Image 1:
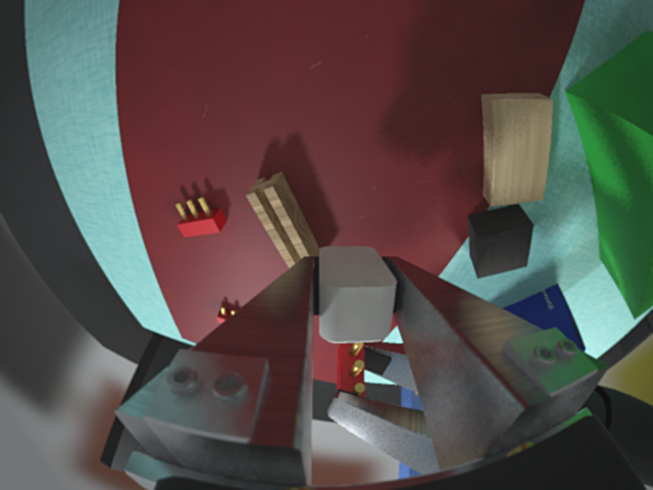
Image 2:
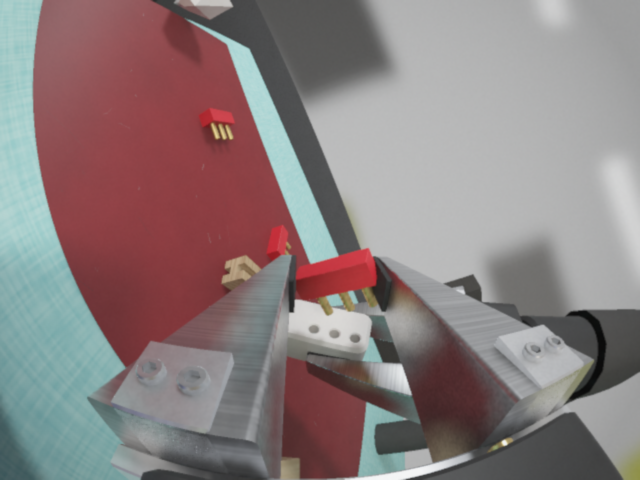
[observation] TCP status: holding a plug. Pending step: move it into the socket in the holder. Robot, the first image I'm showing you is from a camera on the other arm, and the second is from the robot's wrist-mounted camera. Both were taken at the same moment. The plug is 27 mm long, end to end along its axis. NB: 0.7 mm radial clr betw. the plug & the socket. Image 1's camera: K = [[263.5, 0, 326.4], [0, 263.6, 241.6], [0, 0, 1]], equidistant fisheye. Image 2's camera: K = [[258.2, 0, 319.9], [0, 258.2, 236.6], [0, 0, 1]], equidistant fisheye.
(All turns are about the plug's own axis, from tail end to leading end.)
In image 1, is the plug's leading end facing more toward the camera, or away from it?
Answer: Toward

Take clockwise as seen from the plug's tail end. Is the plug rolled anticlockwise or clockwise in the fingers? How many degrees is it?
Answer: Clockwise, 19.0°

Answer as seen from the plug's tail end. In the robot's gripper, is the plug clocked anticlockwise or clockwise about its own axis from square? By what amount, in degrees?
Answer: Clockwise, 19.0°

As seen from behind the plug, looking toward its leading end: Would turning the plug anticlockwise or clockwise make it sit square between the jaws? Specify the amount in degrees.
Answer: Anticlockwise, 19.0°

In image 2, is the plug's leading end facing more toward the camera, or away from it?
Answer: Away

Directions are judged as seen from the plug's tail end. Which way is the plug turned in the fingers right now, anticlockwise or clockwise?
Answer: Clockwise
